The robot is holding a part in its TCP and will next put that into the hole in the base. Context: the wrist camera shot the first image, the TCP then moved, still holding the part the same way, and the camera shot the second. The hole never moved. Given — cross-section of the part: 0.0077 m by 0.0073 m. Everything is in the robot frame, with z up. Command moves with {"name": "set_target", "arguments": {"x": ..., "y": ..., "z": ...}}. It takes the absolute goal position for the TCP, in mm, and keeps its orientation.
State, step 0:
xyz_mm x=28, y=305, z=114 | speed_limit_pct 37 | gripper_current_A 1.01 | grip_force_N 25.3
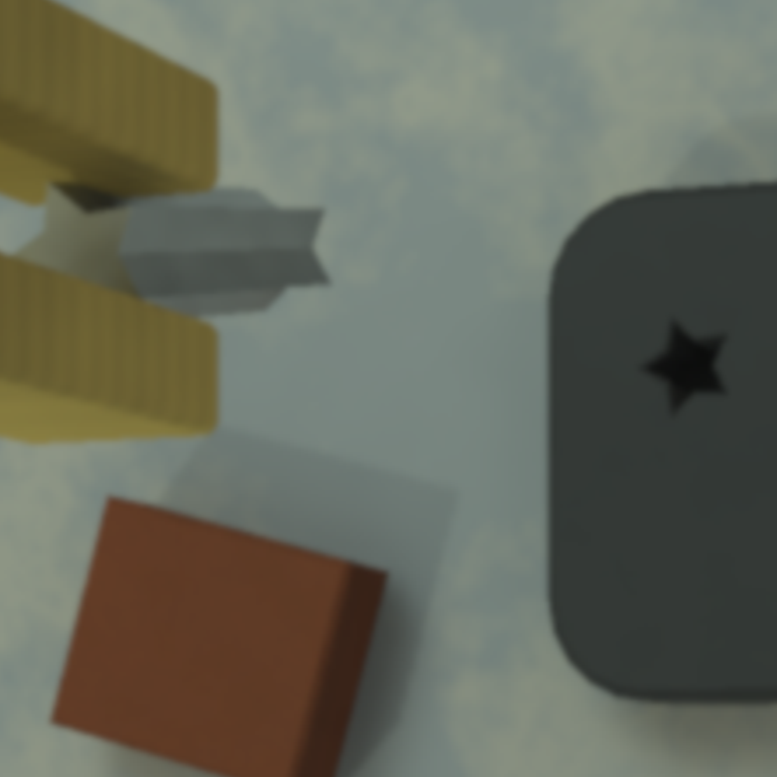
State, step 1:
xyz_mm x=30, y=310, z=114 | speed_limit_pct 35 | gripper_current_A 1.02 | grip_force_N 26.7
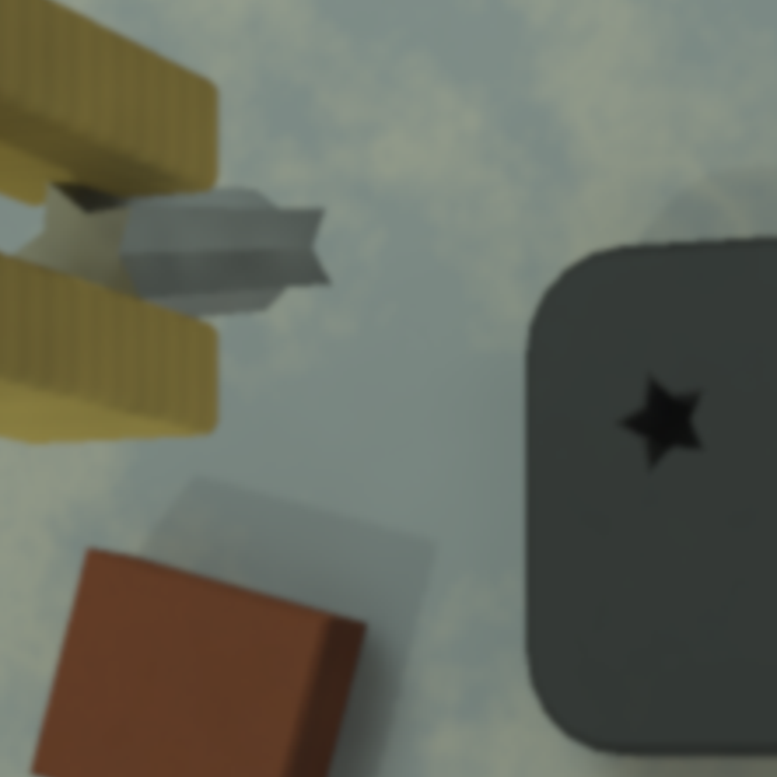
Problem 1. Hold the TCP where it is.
{"name": "set_target", "arguments": {"x": 30, "y": 310, "z": 114}}
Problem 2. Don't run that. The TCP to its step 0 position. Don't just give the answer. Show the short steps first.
Now at x=30, y=310, z=114
Move by x=-2, y=-5, z=0
x: 30 - 2 = 28
y: 310 - 5 = 305
z: 114 + 0 = 114
Answer: {"name": "set_target", "arguments": {"x": 28, "y": 305, "z": 114}}
